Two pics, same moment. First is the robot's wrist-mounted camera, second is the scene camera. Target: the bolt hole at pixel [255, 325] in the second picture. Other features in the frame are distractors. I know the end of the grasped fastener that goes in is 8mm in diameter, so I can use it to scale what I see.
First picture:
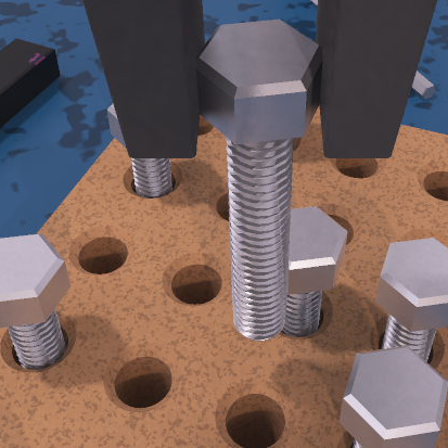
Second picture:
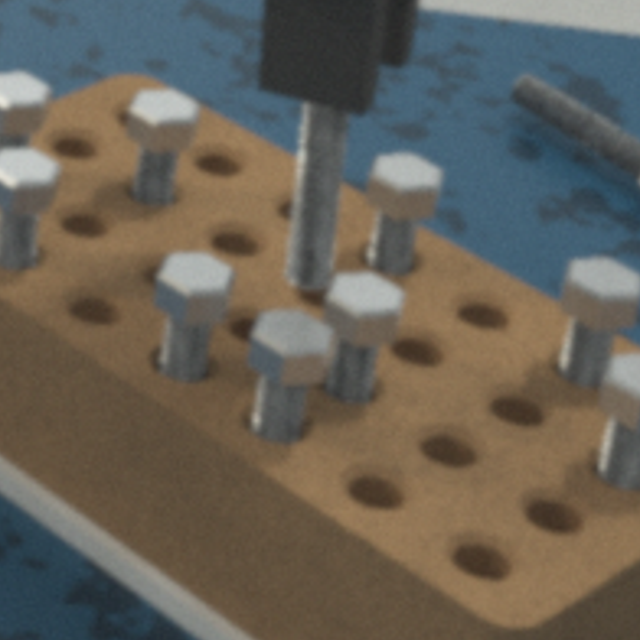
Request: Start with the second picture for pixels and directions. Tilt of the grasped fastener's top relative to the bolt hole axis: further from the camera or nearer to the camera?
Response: Further
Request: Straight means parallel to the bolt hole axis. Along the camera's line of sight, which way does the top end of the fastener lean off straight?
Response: Away from the camera
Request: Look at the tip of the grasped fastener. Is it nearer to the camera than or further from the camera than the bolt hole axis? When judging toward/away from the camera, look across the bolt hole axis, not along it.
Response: Nearer
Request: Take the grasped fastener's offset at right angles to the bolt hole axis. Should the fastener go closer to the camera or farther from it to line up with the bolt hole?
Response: Farther
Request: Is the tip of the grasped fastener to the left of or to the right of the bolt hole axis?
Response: Right
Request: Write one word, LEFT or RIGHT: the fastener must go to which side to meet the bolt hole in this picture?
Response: LEFT
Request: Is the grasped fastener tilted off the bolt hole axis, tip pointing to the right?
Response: Yes
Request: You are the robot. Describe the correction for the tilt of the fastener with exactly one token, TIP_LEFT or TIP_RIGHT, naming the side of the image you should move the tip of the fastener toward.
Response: TIP_LEFT
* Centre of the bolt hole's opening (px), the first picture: [255, 415]
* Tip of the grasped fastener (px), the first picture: [259, 319]
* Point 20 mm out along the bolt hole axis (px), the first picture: [257, 339]
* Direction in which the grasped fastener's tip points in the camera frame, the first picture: [0.00, 0.72, 0.69]
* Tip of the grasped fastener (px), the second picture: [307, 279]
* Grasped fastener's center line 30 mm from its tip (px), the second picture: [324, 133]
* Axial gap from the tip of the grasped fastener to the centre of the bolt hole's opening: 13.6 mm
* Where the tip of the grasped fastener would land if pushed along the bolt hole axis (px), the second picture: [297, 341]
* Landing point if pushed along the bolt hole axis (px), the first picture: [258, 369]
